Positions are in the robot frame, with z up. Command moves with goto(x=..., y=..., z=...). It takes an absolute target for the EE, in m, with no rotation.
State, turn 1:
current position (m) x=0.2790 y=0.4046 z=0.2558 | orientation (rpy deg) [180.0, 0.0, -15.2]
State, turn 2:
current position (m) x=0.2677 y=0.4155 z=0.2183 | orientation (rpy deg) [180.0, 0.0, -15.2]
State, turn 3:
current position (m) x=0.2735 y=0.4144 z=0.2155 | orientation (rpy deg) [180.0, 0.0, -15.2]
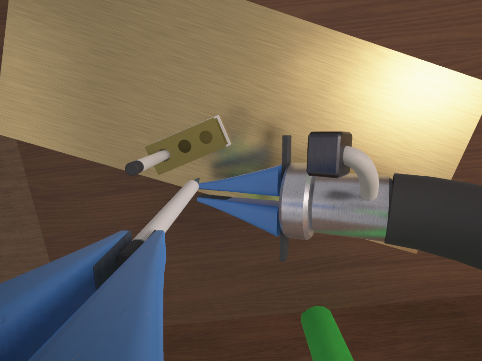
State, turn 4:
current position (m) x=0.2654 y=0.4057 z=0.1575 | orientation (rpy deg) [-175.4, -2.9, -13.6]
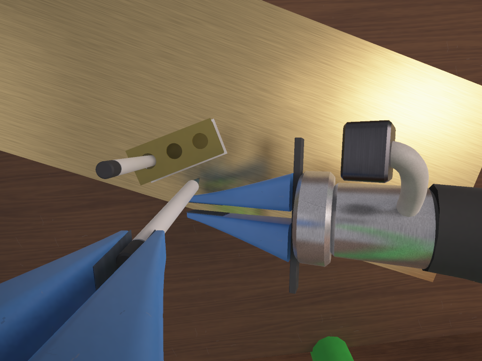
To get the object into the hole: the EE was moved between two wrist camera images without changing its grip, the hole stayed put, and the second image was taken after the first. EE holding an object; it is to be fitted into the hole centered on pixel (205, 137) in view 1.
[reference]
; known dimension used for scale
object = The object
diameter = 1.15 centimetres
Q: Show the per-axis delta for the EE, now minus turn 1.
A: x=-0.0136 y=0.0011 z=-0.0983
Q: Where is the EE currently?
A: x=0.2654 y=0.4057 z=0.1575
